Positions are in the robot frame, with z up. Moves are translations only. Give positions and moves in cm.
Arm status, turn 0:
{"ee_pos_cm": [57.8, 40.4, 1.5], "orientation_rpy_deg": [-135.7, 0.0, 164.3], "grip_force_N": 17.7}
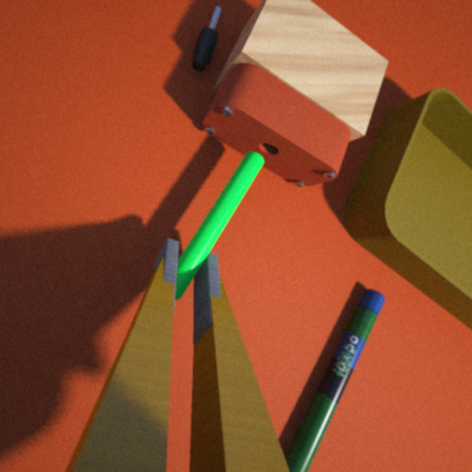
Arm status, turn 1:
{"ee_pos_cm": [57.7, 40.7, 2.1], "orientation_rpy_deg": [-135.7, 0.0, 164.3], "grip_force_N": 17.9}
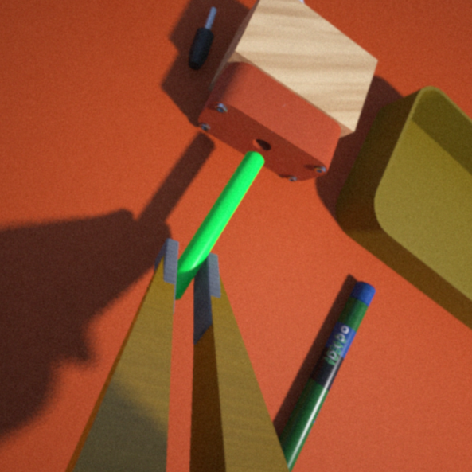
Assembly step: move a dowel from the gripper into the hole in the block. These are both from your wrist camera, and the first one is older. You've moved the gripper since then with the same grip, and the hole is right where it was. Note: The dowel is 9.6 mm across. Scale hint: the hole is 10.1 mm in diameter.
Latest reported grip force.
17.9 N

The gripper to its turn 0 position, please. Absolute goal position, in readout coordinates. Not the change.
[57.8, 40.4, 1.5]
